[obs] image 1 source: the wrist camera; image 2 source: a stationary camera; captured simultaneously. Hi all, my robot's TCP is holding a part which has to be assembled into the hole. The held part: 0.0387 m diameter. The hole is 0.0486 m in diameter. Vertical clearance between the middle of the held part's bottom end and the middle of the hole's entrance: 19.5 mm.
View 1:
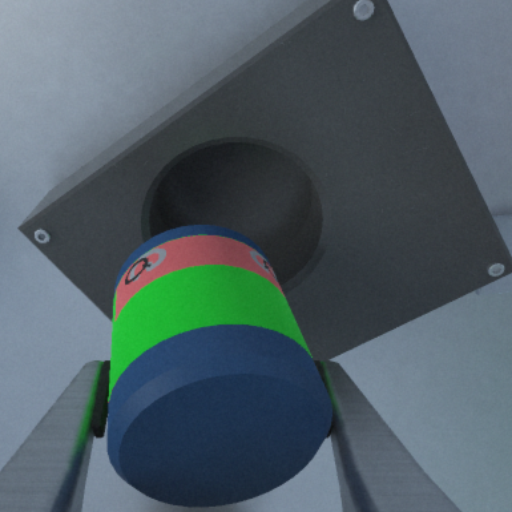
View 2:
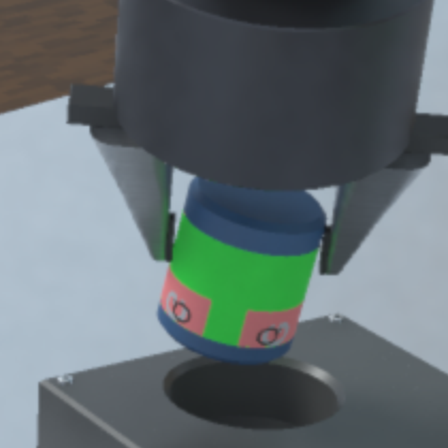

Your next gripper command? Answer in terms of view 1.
Swing the part's tail end 10° to the left and 3° nearer to the camera, pivoting on its leading end. Shift the part 10 mm to the right and 7 mm nearer to the camera. Then slide it straight in.
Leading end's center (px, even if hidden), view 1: [194, 288]
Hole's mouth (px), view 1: [235, 229]
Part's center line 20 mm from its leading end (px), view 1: [205, 347]
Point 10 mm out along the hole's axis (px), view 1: [236, 247]
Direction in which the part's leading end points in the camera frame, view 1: [-0.15, -0.50, 0.85]
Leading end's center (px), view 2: [222, 333]
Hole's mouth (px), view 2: [254, 389]
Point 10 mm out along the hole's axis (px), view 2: [256, 357]
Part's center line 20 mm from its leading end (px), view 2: [239, 270]
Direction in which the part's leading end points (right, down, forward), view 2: [-0.23, 0.88, 0.42]
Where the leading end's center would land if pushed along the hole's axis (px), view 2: [218, 396]
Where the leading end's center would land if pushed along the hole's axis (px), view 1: [198, 249]
